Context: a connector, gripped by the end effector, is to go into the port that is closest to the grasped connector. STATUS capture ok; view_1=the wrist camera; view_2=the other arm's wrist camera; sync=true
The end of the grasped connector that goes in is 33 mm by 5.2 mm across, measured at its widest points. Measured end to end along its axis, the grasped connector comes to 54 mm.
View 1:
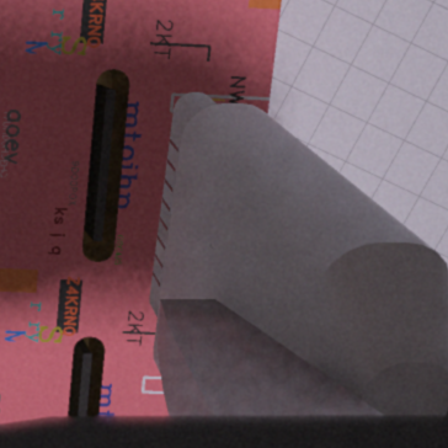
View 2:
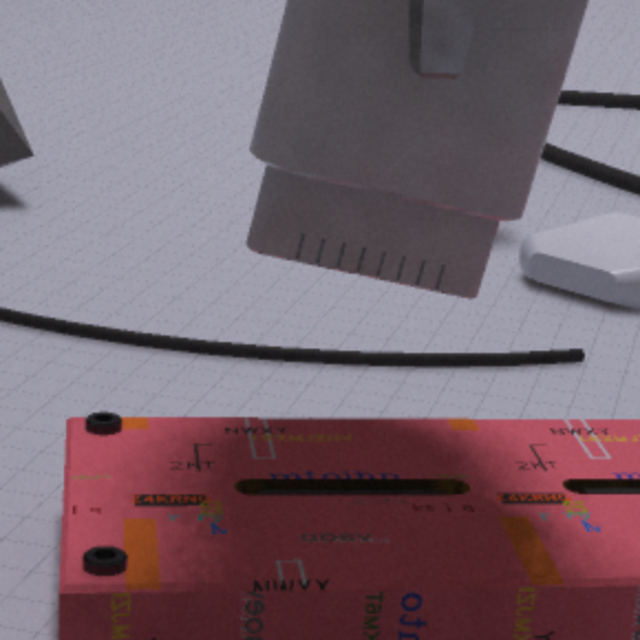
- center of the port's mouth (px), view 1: (105, 167)
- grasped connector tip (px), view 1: (179, 207)
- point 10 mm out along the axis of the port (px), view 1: (120, 178)
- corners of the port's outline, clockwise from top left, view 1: (97, 69), (131, 71), (113, 261), (80, 259)
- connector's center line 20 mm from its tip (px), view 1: (231, 279)
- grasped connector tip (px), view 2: (363, 271)
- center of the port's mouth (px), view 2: (353, 486)
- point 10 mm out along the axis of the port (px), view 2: (357, 420)
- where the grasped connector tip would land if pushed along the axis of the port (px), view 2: (349, 479)
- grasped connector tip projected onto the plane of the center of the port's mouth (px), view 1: (121, 167)
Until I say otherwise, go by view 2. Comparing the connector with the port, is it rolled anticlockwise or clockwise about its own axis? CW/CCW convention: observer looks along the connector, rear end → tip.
anticlockwise
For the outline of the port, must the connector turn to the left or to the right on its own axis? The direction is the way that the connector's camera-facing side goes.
left
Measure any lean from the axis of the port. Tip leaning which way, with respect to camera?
Toward the camera.
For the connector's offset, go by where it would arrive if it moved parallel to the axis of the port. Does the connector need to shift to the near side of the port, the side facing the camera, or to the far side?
near
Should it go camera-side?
Yes.
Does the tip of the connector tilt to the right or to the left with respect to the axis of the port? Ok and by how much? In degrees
12° left
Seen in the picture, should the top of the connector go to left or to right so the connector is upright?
left
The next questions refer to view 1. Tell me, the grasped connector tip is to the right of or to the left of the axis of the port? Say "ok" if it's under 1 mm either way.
right
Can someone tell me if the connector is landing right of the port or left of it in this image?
It's landing right of it.
